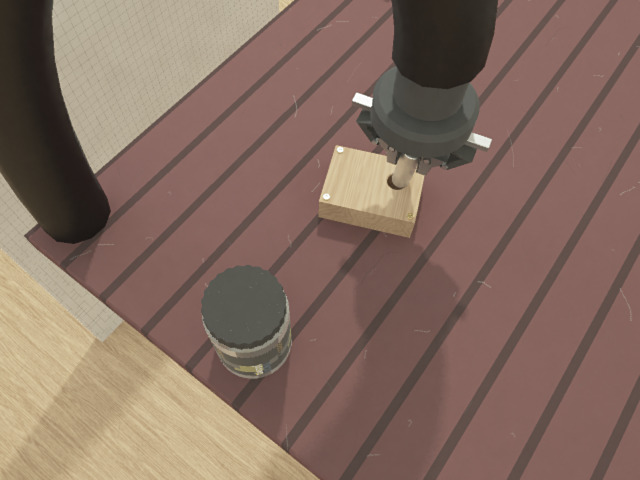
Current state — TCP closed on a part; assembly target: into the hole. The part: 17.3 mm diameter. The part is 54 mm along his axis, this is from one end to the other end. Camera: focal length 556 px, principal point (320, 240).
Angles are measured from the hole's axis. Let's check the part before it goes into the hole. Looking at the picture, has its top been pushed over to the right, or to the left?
Right
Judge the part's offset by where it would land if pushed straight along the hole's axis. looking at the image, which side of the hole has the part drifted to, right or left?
right
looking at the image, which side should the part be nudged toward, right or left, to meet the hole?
left
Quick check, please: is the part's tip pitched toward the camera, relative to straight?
No
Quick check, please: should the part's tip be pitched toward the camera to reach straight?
Yes
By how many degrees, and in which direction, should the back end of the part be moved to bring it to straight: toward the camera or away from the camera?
6°, away from the camera
